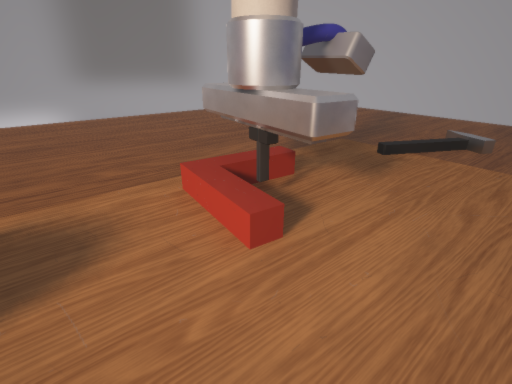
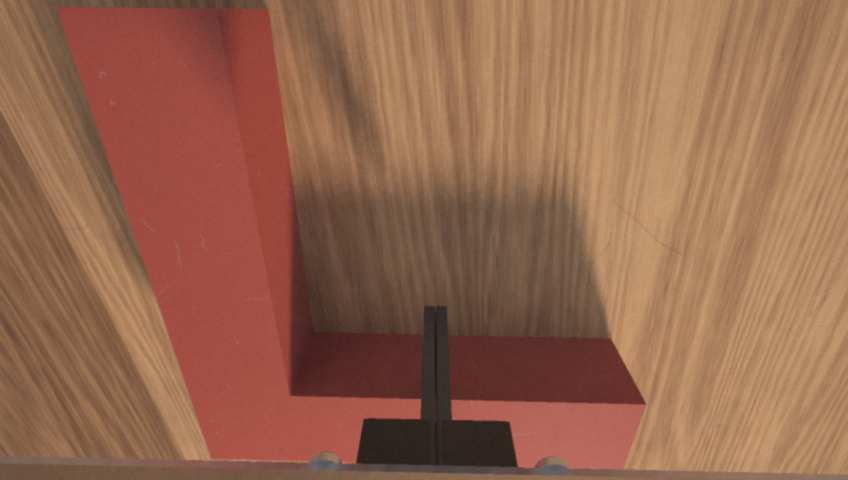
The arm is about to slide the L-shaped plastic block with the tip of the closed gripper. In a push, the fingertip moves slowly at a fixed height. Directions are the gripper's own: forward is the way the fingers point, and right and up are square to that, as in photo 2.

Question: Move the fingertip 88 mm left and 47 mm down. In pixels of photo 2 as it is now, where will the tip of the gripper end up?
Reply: [166, 427]

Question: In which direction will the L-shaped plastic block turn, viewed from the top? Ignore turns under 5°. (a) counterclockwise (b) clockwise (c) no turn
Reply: c

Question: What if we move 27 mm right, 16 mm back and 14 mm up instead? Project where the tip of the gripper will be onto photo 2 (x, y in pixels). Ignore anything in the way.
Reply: [553, 317]

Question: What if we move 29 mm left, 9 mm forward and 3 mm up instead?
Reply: [336, 291]
